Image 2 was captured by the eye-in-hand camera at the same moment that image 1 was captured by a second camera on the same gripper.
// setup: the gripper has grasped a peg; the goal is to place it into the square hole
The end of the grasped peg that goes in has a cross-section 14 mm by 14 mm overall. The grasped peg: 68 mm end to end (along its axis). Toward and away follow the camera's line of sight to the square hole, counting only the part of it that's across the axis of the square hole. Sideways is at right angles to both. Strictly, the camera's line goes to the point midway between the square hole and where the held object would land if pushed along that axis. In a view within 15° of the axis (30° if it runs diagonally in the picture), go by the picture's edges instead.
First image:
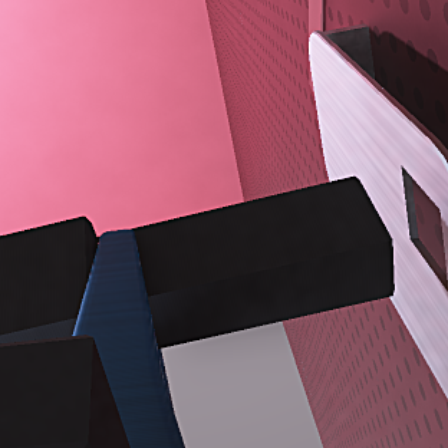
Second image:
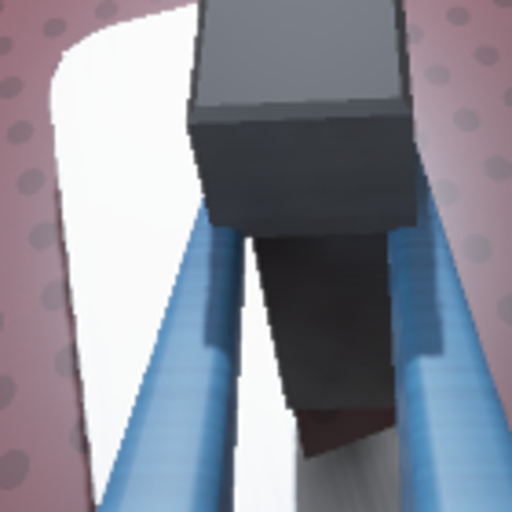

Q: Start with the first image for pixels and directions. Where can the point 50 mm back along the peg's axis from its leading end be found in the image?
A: [91, 299]
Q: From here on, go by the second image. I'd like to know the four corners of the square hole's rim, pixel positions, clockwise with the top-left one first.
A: [273, 342], [375, 307], [415, 418], [305, 460]
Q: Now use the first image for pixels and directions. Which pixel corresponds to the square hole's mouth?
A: [423, 225]
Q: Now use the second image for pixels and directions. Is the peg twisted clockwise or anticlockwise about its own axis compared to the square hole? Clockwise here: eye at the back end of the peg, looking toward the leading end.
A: Clockwise
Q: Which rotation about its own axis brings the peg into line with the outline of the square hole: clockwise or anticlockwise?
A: Anticlockwise
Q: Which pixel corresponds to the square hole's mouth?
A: [342, 379]
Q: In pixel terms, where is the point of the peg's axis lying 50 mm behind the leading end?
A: [313, 132]
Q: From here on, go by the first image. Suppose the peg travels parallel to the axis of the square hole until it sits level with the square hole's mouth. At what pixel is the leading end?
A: [423, 225]
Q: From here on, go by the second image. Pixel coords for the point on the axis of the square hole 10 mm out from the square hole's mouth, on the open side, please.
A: [340, 342]
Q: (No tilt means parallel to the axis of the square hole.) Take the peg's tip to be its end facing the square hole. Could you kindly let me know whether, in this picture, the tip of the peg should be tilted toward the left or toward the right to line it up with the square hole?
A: The tip should be tilted toward the left.
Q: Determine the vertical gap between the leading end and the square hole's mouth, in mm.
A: 7.8 mm
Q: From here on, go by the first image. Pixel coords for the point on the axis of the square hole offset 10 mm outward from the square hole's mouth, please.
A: [364, 236]
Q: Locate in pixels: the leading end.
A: [376, 233]
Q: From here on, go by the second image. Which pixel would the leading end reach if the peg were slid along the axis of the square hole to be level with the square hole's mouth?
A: [341, 378]
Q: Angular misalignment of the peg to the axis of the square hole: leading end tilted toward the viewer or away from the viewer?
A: Away
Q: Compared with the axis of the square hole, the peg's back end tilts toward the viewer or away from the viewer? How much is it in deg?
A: Toward, 2°
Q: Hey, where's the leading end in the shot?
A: [340, 350]
